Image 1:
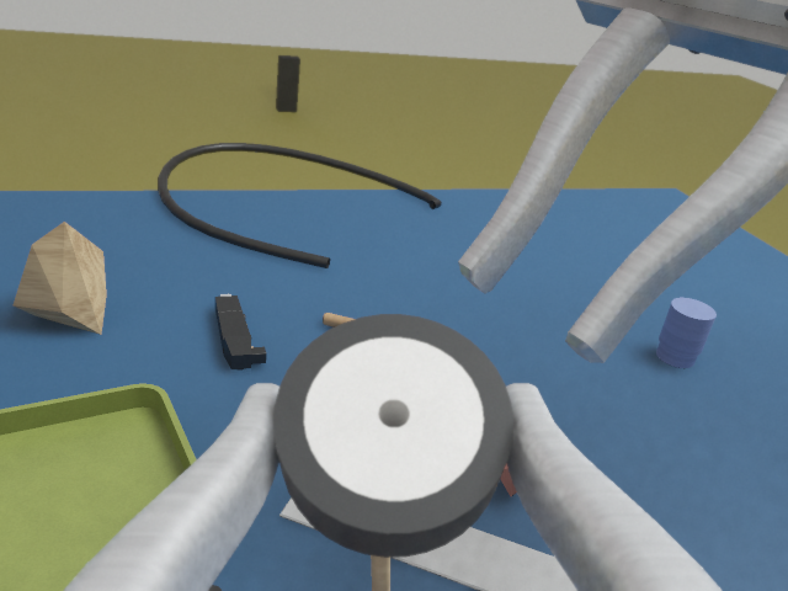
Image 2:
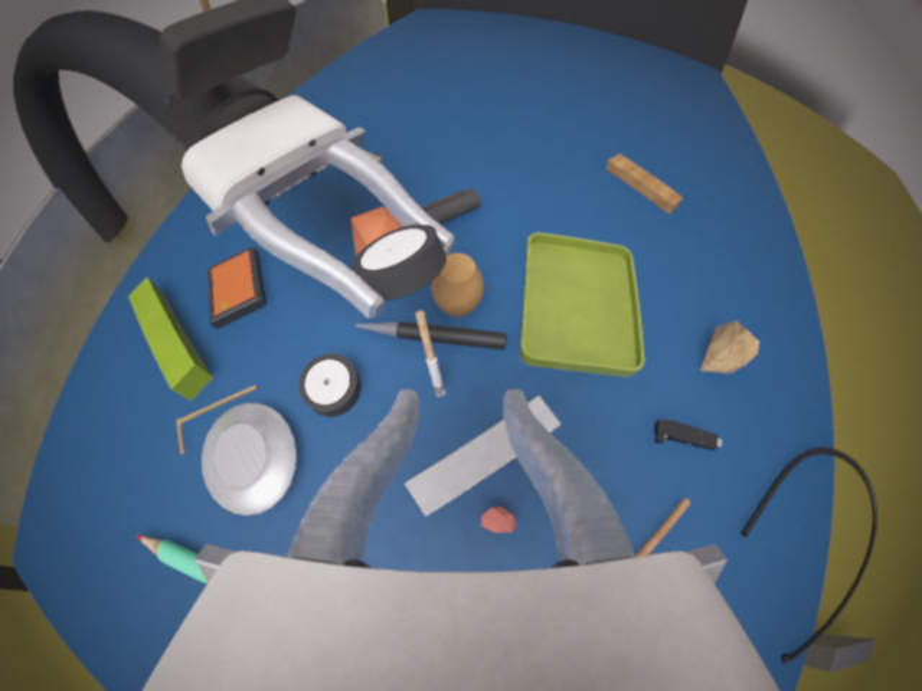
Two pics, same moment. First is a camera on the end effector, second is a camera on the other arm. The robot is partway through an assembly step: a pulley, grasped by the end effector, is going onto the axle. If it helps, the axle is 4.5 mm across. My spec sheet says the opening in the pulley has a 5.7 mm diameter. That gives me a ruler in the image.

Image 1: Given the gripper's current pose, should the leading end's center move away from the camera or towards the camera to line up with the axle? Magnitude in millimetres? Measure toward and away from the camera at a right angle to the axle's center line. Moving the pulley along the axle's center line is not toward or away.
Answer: away, 0.4 mm

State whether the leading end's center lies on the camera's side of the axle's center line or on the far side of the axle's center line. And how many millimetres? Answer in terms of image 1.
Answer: camera's side, 0.4 mm

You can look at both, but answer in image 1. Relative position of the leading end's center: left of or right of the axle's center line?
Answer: right

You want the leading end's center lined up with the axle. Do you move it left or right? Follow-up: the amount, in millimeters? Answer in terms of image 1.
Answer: left, 2.5 mm

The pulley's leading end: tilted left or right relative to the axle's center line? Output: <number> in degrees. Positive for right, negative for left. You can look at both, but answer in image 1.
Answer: -2

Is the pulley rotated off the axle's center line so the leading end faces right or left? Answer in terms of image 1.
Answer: left

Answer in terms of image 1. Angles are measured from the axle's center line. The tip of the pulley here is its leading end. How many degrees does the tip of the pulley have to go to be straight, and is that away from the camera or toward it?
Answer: 14°, toward the camera

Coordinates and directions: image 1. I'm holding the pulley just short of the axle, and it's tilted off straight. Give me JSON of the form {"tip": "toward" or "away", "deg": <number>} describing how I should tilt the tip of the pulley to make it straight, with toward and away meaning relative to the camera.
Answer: {"tip": "toward", "deg": 14}
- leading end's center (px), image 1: x=391, y=446
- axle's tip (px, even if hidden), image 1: x=380, y=531
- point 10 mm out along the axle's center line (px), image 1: x=379, y=505
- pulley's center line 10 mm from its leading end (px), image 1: x=393, y=424
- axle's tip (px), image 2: x=419, y=314
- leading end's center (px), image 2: x=405, y=272
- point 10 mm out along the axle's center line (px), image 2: x=416, y=300
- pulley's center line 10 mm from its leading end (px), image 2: x=396, y=255
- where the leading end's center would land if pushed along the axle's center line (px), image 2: x=416, y=316
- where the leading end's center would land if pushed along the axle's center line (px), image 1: x=391, y=532

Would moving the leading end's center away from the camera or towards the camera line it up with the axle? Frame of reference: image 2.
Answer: away

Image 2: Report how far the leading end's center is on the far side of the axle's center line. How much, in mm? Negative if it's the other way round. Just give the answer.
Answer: -1.3
